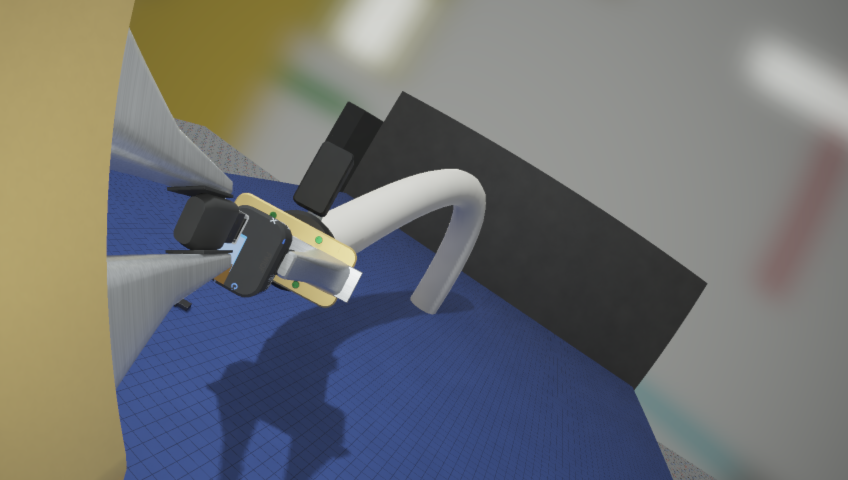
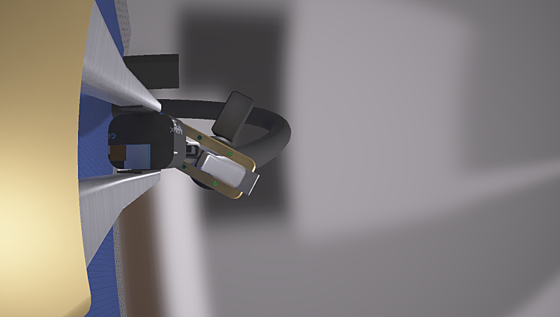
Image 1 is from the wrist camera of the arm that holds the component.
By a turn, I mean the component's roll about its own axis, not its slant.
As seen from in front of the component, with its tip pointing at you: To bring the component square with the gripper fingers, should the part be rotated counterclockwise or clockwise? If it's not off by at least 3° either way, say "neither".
clockwise
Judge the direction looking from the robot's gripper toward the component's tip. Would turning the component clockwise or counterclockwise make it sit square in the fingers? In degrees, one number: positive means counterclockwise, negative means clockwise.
+28
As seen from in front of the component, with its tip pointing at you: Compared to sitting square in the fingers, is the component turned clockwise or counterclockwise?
counterclockwise
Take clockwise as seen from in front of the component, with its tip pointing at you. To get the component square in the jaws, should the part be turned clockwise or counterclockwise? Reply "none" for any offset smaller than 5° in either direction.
clockwise
